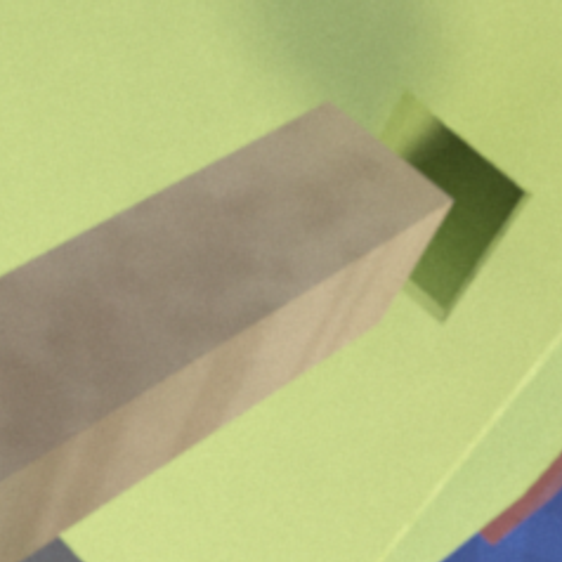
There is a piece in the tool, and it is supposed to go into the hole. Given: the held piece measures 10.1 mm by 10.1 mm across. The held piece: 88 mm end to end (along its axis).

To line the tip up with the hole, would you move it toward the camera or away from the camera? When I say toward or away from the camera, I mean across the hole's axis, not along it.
Away

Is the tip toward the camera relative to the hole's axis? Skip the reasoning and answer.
Yes

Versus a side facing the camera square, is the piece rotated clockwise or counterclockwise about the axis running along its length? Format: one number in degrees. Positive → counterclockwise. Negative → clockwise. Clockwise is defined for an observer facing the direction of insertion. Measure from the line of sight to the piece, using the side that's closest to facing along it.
+27

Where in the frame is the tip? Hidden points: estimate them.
[360, 212]

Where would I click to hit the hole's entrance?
[420, 207]

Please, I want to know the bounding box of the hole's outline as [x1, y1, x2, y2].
[331, 93, 521, 313]

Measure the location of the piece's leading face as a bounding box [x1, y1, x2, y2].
[283, 109, 447, 308]

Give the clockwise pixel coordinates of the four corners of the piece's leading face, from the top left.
[337, 109], [447, 198], [382, 308], [283, 224]

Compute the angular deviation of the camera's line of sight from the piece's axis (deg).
41°

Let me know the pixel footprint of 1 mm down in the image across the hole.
15.4

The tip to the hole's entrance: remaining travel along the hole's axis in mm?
6 mm

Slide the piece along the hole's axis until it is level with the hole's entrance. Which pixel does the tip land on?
[416, 178]

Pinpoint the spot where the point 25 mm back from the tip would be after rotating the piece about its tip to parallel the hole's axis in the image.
[84, 377]
